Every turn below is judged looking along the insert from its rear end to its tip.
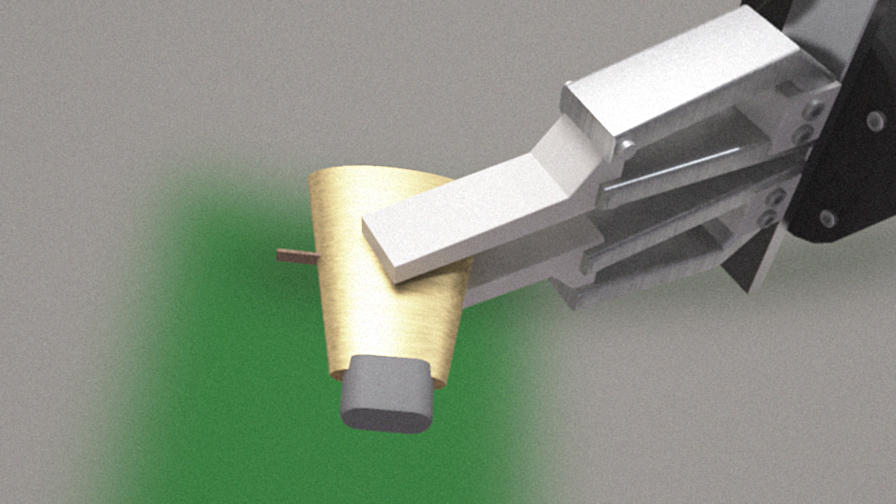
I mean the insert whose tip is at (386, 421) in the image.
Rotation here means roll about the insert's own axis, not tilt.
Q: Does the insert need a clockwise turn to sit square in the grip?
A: Yes
